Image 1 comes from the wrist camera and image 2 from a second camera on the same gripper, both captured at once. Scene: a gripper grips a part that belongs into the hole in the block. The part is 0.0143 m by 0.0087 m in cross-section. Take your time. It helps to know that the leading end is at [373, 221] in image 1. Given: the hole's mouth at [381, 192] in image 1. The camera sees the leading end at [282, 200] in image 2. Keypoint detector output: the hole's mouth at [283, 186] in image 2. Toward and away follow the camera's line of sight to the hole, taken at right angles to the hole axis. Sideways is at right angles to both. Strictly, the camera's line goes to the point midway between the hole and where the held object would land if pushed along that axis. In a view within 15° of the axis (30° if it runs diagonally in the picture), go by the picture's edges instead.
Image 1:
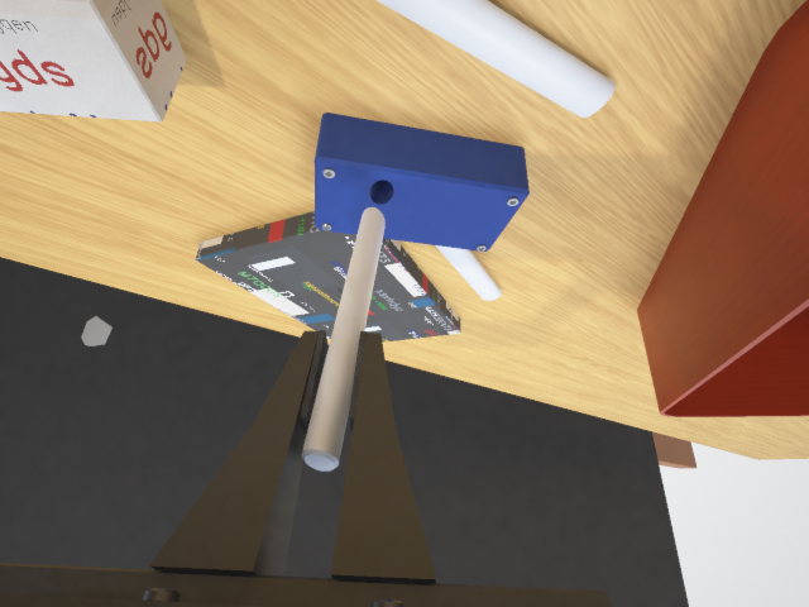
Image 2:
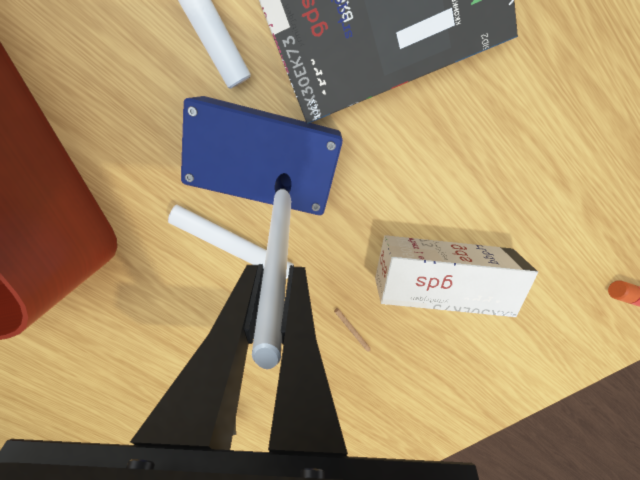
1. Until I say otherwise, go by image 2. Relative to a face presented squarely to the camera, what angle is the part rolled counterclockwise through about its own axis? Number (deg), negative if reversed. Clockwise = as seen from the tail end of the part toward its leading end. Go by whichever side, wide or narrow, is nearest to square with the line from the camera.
7
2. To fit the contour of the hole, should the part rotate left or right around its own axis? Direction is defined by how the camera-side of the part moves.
Right
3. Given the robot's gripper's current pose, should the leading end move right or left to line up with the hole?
Left
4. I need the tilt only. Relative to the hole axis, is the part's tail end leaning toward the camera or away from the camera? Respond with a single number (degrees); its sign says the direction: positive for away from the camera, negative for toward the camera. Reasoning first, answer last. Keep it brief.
Leading end at [282, 200]
50 mm back along its center line: [275, 271]
If it were straight, that would be at [264, 246]
The difference has a component of 21.1 px away from the camera
At about 2.24 px/mm, that's 21.1 / 2.24 = 9.4 mm
Its tail end leans asin(9.4 / 50) = 11° that way, so its leading end points toward the camera
=> 11
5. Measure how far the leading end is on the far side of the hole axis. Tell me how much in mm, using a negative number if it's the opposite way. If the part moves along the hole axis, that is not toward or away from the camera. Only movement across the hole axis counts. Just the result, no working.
1.9
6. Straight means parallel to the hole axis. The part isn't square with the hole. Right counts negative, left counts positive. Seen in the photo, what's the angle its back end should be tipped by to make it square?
9°
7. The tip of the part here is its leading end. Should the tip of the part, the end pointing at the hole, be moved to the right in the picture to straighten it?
Yes
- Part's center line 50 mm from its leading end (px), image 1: [348, 334]
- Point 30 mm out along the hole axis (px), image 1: [376, 259]
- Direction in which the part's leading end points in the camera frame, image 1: [0.11, -0.78, 0.62]
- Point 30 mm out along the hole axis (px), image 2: [274, 205]
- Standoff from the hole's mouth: 15.5 mm
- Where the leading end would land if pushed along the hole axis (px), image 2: [286, 191]
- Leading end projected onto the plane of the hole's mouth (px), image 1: [376, 187]
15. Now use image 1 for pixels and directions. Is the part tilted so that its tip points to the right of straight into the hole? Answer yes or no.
yes
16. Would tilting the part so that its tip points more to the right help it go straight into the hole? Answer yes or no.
no
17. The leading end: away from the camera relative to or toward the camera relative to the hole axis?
Toward
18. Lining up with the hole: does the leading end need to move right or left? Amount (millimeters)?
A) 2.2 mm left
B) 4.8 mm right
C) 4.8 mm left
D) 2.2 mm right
D
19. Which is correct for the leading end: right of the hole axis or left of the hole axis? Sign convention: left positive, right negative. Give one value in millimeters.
2.2
